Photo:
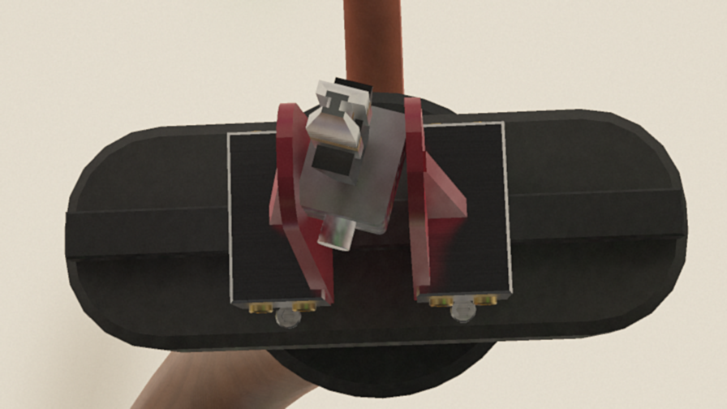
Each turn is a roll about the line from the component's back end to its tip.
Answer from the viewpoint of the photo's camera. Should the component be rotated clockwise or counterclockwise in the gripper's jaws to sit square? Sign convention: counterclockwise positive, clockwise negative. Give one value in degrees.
17

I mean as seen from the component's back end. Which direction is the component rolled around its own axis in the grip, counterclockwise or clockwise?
Counterclockwise
